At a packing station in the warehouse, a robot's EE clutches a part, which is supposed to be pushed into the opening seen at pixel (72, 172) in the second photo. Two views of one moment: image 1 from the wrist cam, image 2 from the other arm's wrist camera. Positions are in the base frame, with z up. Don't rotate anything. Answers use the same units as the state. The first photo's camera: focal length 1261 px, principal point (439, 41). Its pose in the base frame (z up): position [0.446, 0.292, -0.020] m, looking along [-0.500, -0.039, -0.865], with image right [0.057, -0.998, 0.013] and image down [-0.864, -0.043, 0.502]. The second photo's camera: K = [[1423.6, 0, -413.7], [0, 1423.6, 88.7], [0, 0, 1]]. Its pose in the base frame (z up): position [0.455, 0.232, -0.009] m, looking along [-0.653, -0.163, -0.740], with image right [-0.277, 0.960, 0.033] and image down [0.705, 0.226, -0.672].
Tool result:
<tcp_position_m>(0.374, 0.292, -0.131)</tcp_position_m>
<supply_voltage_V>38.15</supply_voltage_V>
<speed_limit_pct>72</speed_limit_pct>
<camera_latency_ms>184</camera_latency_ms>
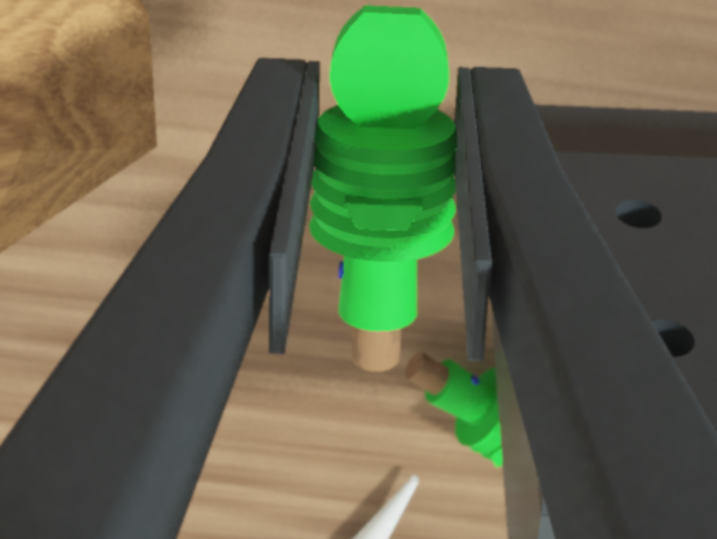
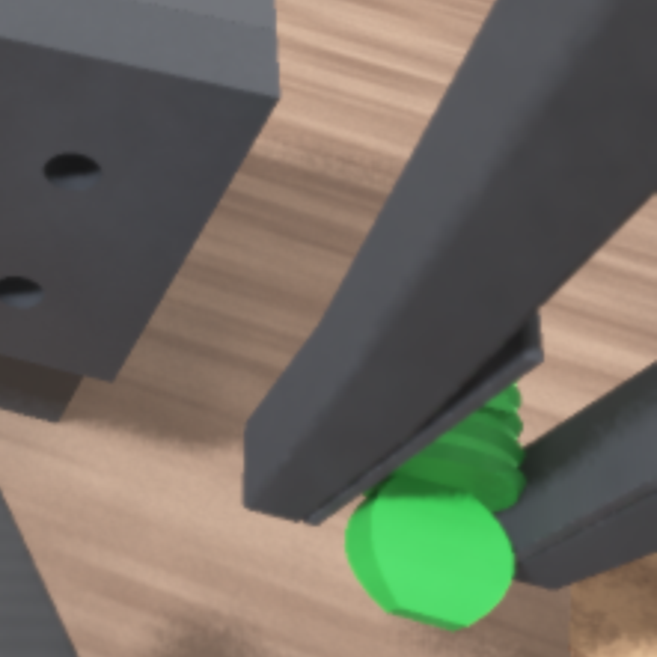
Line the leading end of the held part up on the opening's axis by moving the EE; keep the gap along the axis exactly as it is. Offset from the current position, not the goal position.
(0.000, -0.033, -0.006)
